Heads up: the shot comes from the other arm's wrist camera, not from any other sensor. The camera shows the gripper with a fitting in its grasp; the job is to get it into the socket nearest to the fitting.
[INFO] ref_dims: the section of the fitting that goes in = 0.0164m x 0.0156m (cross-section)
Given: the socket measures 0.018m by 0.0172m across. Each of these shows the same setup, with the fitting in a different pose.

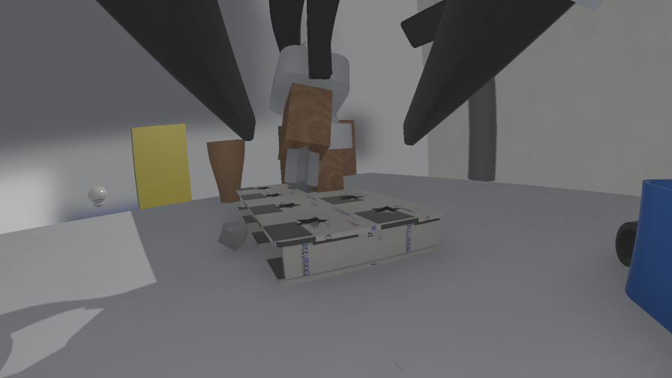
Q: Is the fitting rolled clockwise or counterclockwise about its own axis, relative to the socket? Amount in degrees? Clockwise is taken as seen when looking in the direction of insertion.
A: 5° clockwise
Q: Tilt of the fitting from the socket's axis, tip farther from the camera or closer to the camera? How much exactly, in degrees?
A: 27° closer
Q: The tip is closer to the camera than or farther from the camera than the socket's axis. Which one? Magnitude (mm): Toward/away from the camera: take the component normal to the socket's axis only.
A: 2 mm closer
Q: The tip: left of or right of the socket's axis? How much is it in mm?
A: 4 mm left
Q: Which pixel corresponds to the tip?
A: (299, 186)

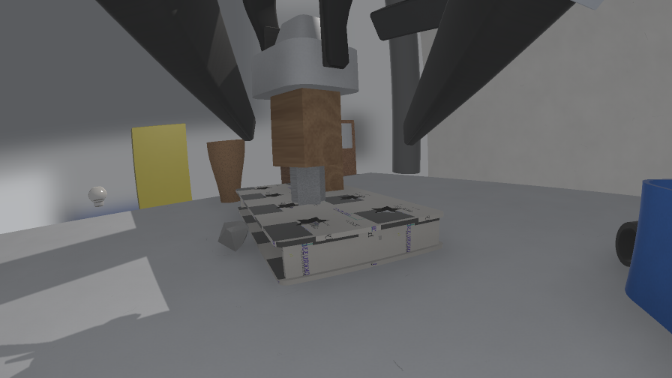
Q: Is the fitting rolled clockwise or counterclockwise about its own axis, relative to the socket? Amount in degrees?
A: 20° counterclockwise
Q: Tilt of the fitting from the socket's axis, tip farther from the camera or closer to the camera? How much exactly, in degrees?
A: 0°
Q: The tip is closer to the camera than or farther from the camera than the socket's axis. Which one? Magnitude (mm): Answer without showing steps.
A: 8 mm closer
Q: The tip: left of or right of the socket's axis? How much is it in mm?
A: 0 mm
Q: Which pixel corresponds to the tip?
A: (308, 202)

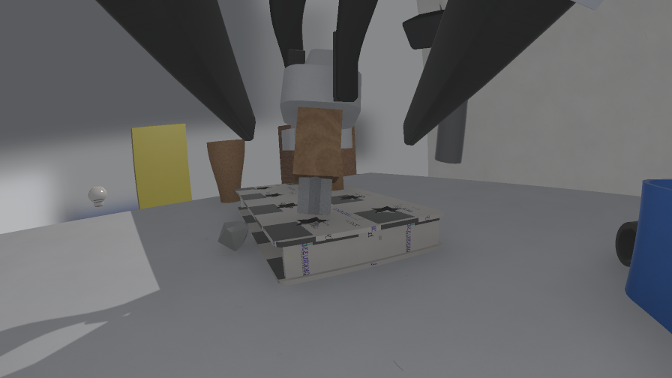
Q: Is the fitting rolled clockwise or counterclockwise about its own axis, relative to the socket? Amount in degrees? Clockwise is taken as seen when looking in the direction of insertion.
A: 18° clockwise
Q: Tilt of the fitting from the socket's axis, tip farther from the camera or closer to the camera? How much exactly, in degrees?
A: 14° closer
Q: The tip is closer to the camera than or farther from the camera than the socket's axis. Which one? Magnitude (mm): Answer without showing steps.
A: 1 mm closer
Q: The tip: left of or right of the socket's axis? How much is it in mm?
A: 1 mm right
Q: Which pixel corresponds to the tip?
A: (313, 214)

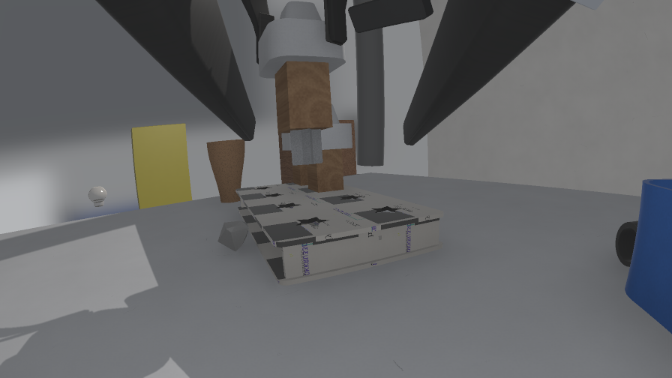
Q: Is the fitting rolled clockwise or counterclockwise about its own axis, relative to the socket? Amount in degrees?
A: 1° counterclockwise
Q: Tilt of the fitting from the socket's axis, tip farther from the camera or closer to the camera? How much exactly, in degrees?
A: 2° closer
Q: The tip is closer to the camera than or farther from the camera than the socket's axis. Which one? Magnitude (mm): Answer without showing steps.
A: 9 mm farther
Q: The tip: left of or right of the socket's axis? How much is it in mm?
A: 1 mm left
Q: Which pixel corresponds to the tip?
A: (306, 164)

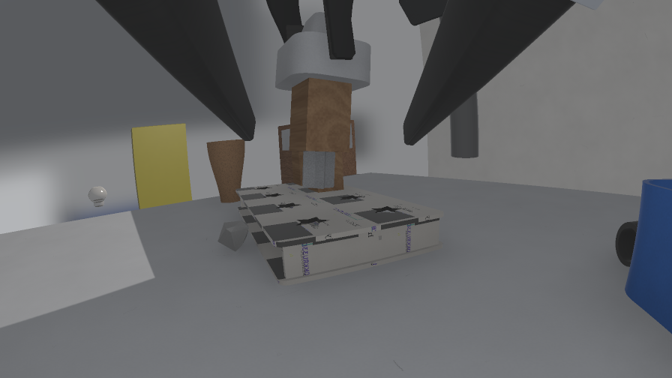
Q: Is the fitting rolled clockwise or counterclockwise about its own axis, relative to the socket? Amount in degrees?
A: 3° counterclockwise
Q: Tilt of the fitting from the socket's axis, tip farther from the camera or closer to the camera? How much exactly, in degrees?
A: 2° closer
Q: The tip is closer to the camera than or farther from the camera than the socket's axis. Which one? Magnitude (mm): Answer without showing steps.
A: 0 mm
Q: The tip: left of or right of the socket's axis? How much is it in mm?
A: 4 mm right
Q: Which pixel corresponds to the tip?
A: (316, 187)

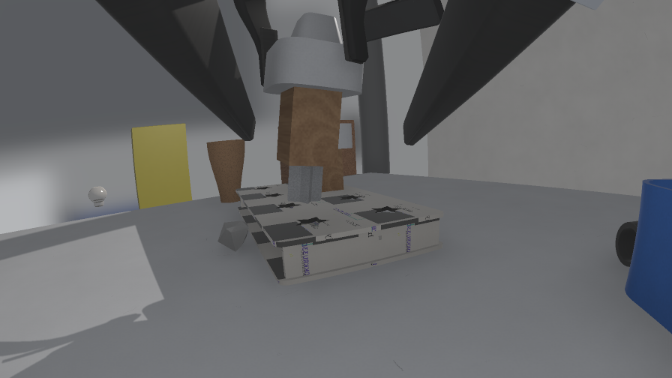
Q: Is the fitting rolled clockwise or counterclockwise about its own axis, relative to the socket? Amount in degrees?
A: 0°
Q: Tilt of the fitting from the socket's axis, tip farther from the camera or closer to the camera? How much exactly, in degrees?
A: 2° farther
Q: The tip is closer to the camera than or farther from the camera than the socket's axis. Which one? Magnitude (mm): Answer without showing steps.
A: 7 mm closer
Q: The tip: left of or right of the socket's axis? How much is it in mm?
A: 3 mm left
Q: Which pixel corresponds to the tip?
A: (302, 199)
